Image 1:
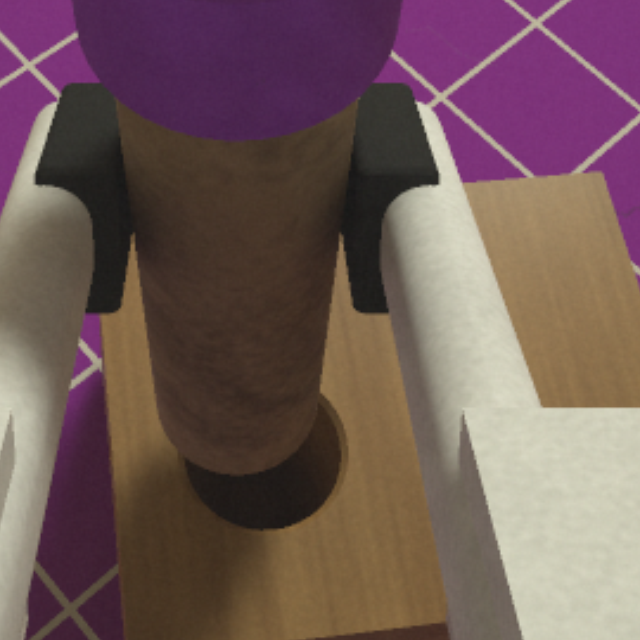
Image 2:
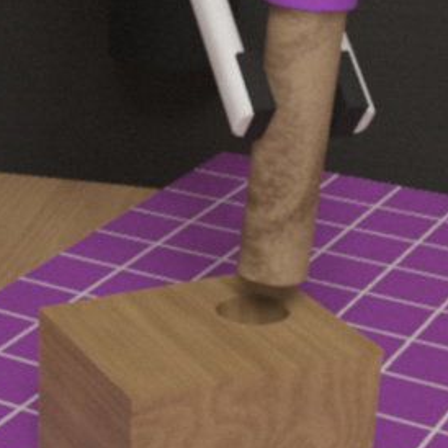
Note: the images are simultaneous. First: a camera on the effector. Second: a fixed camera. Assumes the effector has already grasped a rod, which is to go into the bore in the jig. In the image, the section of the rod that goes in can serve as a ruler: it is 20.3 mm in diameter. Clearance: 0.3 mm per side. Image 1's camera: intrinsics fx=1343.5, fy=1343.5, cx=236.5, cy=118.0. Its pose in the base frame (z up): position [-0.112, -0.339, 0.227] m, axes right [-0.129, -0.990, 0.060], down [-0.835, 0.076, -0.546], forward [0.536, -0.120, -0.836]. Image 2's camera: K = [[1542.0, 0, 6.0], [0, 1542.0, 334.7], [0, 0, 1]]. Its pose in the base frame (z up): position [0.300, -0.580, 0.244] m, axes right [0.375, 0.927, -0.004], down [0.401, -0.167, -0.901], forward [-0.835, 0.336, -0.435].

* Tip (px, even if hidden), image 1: [237, 401]
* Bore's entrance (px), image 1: [263, 448]
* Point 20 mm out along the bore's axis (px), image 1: [275, 392]
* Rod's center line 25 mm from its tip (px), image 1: [237, 316]
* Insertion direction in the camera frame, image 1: [-0.06, 0.55, 0.84]
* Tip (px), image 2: [270, 277]
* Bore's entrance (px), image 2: [252, 308]
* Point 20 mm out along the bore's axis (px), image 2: [256, 245]
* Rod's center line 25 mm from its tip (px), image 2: [282, 196]
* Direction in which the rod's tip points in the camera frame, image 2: [-0.05, 0.90, 0.43]
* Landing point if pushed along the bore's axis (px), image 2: [268, 310]
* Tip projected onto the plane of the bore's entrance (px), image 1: [232, 430]

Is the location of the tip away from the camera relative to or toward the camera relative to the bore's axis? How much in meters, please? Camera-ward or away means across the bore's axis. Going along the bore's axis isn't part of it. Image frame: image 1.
0.0016 m away

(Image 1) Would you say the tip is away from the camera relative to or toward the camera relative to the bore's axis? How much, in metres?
0.0016 m away

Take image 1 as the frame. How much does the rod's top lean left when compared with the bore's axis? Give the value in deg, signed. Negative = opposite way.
3

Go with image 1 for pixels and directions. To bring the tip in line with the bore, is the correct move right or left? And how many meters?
0.0045 m right

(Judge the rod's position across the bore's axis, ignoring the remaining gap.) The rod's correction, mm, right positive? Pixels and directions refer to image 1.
4.5 mm
